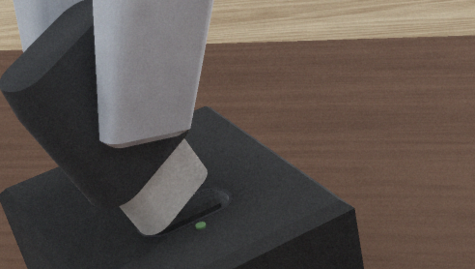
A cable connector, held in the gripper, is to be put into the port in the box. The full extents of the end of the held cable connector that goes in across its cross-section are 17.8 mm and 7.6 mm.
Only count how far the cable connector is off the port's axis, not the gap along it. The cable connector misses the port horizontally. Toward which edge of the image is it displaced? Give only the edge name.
left

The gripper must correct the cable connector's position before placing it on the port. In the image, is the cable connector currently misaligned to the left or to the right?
To the left

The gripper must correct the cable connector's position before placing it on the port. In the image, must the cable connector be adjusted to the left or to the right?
To the right

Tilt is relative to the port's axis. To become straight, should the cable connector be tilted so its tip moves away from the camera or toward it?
It should be tilted so its tip moves toward the camera.

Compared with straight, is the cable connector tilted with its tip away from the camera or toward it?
It's tilted with its tip away from the camera.

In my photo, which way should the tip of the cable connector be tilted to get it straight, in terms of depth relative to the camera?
Toward the camera

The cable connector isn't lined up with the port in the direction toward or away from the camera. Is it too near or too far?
Too near

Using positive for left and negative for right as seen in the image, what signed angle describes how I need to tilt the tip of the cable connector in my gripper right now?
18°

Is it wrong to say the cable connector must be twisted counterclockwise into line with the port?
Yes

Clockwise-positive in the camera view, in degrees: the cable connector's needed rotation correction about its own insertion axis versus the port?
18°

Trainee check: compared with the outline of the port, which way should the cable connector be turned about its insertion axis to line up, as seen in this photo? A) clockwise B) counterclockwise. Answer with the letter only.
A
